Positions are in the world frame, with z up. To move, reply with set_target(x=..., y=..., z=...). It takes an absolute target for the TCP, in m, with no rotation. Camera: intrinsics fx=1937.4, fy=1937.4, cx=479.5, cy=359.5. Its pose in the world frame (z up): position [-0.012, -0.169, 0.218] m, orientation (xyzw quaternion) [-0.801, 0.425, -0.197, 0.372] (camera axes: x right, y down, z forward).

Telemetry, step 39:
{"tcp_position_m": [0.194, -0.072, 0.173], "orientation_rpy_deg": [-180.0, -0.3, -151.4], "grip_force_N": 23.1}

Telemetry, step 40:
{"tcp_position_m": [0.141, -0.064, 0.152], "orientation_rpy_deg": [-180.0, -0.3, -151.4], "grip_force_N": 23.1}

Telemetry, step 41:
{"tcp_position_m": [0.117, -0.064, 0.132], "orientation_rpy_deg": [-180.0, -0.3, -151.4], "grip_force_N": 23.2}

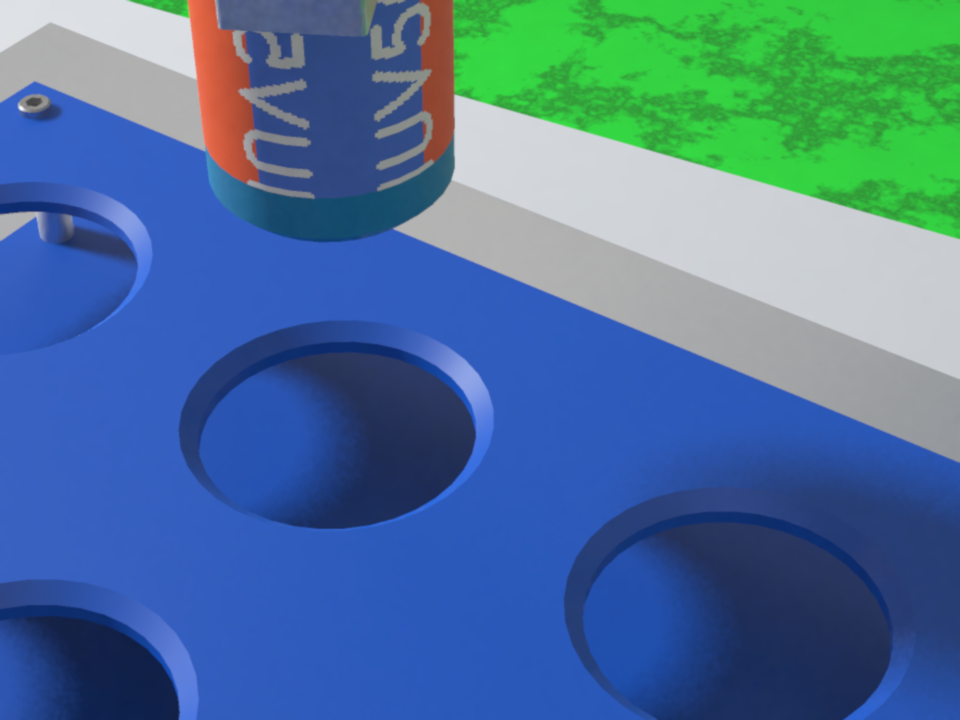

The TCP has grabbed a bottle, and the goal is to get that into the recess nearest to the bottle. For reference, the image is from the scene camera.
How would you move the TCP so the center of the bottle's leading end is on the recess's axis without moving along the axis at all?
set_target(x=0.115, y=-0.064, z=0.132)
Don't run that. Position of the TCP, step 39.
[0.194, -0.072, 0.173]
